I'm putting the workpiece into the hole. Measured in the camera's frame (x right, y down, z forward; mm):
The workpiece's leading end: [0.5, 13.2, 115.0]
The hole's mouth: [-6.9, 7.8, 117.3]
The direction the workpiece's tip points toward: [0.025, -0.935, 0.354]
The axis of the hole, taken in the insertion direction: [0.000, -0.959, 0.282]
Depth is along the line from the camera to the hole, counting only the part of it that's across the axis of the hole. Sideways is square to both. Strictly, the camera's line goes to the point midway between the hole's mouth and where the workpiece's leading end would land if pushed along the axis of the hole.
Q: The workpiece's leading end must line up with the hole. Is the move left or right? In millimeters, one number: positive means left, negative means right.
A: 7.4
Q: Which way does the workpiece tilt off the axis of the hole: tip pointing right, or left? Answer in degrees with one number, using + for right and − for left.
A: 2
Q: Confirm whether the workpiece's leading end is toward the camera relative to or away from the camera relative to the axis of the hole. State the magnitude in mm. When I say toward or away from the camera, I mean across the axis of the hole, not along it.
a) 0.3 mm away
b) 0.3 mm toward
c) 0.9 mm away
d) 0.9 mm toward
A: d
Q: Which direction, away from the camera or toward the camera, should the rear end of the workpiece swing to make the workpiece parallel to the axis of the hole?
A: Away
